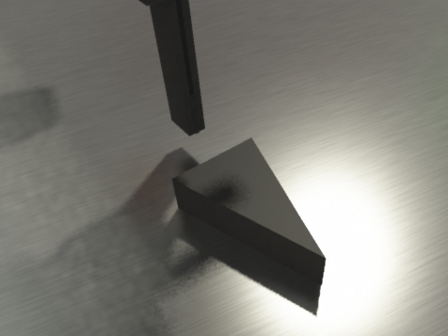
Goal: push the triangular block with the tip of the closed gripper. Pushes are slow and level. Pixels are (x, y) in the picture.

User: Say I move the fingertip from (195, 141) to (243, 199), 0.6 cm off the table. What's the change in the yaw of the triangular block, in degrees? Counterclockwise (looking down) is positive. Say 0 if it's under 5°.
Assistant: 0
